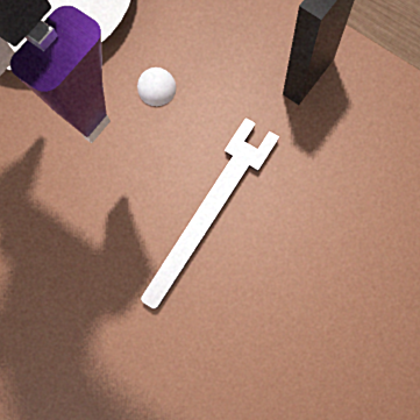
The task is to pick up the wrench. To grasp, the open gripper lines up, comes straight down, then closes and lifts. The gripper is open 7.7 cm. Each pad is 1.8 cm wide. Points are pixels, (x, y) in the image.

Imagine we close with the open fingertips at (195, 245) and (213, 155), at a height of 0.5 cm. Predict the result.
A finger hits the wrench on the way in.
